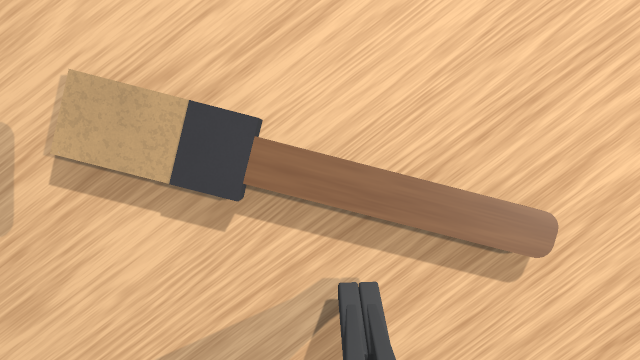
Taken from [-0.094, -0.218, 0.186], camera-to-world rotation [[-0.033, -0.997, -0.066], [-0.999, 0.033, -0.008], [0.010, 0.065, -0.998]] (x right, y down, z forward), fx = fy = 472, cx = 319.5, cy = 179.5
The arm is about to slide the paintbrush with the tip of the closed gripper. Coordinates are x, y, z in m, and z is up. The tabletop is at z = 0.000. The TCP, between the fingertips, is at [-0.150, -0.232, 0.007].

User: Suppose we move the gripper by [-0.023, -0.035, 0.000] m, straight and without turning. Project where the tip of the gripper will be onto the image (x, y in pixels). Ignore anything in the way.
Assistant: [448, 344]

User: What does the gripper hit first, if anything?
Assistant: Nothing

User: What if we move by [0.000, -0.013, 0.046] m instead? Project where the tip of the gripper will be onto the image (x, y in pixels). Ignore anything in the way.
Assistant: [416, 337]

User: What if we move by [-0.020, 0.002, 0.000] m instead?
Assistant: [353, 340]
